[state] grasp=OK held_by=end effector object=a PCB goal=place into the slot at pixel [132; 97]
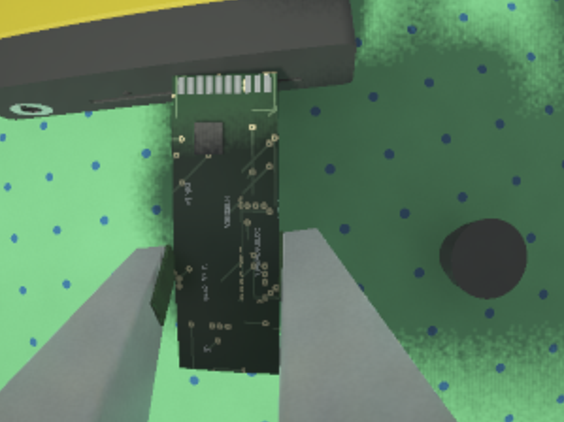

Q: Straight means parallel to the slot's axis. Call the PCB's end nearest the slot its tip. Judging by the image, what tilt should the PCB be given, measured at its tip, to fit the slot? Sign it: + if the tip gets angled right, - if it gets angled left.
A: -2°
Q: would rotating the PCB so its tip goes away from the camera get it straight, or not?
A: yes
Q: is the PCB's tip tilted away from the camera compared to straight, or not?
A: no
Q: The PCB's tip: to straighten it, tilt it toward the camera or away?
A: Away, by 10°.
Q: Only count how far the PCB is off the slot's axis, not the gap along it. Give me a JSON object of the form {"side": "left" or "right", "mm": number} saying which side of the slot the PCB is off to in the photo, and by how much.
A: {"side": "right", "mm": 21}
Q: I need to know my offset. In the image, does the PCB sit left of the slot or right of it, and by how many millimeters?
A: Right of it, 21 mm
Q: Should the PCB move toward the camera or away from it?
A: away
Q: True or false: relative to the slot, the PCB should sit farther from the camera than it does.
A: True
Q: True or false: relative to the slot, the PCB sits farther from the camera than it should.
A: False
